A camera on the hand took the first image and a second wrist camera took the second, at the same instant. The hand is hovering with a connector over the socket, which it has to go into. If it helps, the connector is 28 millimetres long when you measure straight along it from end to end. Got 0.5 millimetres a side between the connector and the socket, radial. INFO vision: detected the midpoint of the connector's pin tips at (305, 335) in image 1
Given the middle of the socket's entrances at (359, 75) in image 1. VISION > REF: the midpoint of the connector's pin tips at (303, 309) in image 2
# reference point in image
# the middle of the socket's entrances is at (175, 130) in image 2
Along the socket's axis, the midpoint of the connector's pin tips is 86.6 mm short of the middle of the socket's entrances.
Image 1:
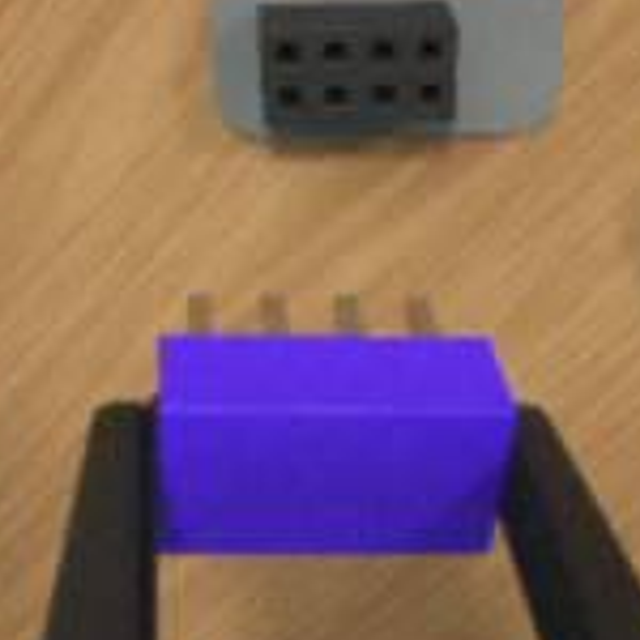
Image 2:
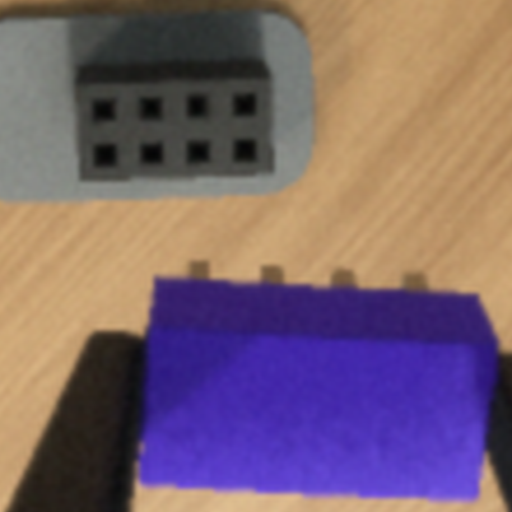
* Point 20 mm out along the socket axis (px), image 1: (367, 116)
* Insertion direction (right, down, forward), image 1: [0.06, -0.57, 0.82]
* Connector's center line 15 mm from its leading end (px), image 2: (310, 362)
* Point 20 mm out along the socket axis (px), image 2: (179, 161)
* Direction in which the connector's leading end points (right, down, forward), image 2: [0.02, -0.18, 0.98]
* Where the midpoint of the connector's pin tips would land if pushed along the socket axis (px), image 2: (242, 123)
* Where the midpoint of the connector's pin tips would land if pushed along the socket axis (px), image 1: (292, 81)
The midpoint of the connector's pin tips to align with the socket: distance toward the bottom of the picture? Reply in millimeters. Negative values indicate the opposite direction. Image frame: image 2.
+1.0
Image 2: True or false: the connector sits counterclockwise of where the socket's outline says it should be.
False.
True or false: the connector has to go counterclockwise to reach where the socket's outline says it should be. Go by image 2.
True.
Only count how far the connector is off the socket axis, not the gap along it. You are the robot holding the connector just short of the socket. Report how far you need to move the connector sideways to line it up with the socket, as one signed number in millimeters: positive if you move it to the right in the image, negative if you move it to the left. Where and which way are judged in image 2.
-11.4 mm
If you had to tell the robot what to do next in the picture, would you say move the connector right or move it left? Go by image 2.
I'd say move it left.
